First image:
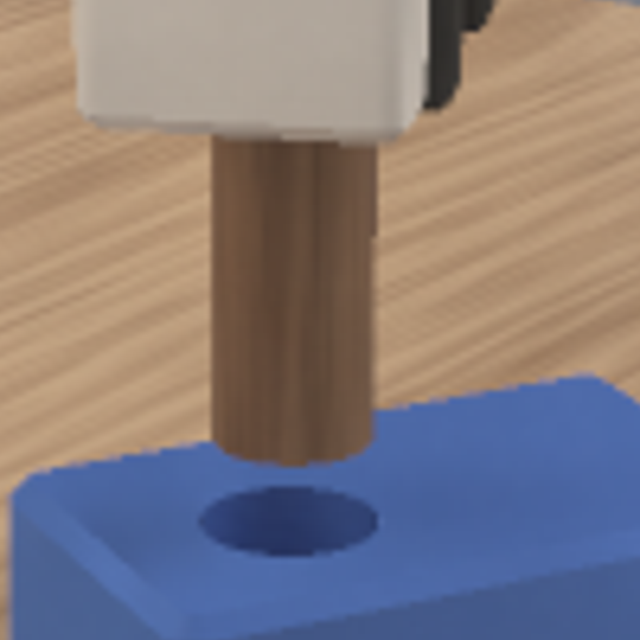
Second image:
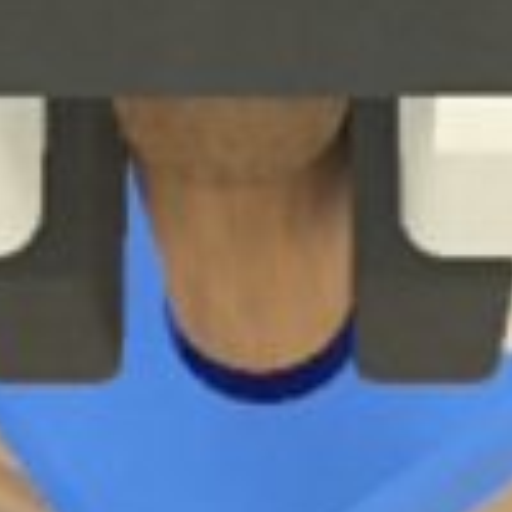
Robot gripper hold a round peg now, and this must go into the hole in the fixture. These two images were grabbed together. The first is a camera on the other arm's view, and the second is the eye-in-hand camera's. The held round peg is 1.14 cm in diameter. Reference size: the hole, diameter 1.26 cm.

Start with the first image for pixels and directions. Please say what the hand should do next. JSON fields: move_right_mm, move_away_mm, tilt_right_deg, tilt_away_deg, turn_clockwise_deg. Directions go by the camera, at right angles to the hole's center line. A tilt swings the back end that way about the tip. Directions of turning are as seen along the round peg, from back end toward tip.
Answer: {"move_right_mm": -0.2, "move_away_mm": -0.1, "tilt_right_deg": 0, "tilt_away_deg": 0, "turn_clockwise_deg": 0}
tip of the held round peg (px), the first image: x=292, y=435
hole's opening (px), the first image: x=289, y=520
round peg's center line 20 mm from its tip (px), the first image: x=293, y=162
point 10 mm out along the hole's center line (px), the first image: x=290, y=387
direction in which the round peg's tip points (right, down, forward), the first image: [-0.02, 0.95, 0.30]
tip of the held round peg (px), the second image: x=260, y=277
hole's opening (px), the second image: x=266, y=304
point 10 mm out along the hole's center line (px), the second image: x=260, y=264
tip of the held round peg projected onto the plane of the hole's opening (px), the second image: x=263, y=301
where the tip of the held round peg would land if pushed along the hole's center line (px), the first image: x=292, y=520
